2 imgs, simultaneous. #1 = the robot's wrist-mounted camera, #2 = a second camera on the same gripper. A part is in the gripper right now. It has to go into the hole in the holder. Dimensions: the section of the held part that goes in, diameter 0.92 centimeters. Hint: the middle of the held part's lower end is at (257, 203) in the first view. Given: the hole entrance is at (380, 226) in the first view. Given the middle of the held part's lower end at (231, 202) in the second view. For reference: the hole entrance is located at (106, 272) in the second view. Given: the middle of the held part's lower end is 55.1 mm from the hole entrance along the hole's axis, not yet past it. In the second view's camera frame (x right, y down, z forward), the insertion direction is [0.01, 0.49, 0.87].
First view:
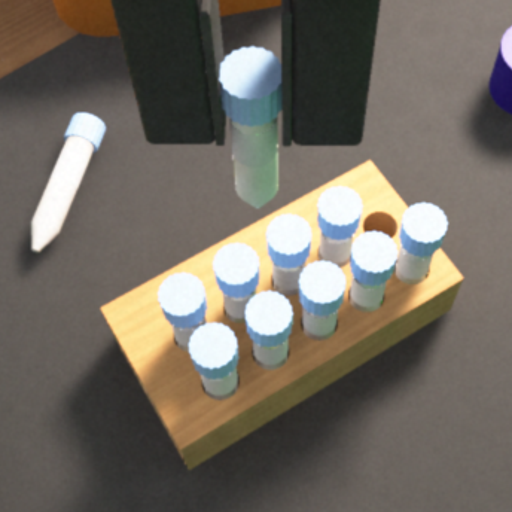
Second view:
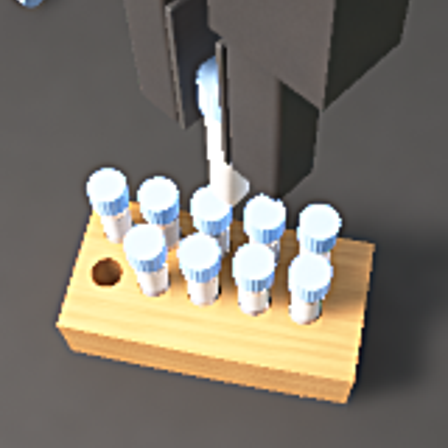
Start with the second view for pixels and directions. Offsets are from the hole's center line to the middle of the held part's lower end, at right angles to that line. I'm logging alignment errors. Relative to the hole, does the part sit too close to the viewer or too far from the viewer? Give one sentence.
It sits too close to the viewer.
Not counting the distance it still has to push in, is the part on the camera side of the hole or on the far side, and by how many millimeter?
On the camera side, 16 mm.
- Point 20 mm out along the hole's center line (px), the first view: (386, 192)
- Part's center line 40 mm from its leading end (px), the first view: (252, 102)
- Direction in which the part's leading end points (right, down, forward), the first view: [0.01, 0.47, 0.88]
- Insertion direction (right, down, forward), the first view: [0.01, 0.49, 0.87]
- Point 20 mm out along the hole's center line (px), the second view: (95, 244)
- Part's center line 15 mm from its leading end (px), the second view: (229, 169)
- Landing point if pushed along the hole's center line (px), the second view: (235, 291)
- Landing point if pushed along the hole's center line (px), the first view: (263, 300)
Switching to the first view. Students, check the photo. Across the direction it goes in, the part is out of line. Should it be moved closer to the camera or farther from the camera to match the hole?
Farther
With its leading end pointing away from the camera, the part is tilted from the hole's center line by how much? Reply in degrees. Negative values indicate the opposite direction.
1.1
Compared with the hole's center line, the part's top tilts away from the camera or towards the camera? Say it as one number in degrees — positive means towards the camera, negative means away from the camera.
1.1
